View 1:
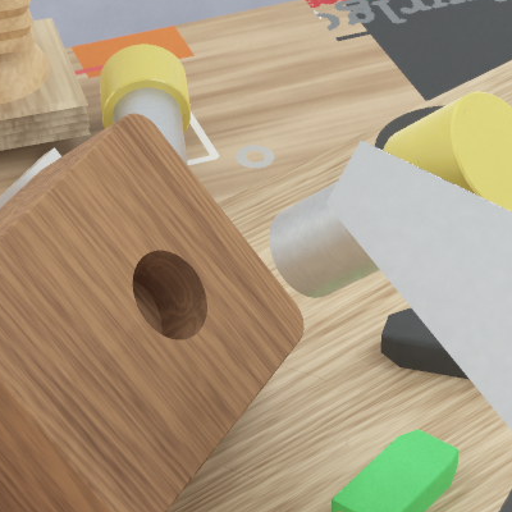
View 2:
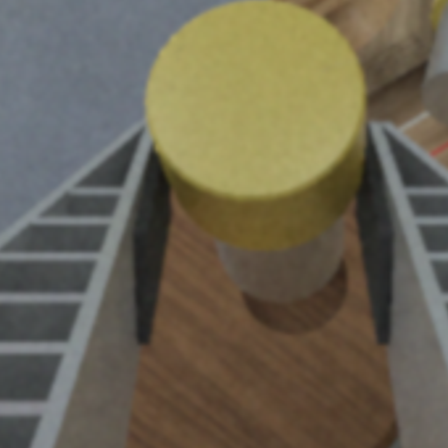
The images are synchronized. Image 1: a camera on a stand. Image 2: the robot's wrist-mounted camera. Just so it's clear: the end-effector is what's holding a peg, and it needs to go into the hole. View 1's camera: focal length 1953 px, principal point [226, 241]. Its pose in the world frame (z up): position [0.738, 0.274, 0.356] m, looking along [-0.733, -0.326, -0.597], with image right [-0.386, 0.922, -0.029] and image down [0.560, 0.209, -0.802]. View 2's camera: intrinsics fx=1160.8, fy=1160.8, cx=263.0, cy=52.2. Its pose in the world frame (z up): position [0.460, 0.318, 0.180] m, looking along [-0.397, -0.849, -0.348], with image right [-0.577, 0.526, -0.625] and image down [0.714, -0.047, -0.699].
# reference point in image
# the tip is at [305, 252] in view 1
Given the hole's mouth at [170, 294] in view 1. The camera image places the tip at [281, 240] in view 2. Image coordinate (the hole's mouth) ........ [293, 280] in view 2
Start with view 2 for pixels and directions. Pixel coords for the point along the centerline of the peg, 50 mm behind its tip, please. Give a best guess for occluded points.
[261, 129]
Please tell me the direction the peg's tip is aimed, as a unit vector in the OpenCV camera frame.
[0.07, 0.45, 0.89]
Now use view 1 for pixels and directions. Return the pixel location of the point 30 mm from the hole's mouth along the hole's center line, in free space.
[247, 254]
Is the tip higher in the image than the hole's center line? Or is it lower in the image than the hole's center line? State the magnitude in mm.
lower, 5.9 mm
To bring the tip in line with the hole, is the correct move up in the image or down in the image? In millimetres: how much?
up, 5.9 mm
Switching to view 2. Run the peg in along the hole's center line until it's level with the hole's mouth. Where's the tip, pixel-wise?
[294, 312]
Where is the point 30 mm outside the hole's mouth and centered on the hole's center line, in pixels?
[286, 237]
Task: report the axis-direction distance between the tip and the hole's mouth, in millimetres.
50.9 mm
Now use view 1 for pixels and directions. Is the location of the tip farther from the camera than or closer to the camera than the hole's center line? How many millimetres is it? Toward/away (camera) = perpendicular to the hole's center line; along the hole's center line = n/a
closer, 4.2 mm
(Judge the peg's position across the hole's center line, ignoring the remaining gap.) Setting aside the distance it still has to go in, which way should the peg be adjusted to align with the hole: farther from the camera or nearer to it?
Farther
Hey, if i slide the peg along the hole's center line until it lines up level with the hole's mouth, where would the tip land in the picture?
[170, 321]
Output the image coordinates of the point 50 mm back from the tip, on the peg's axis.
[460, 173]
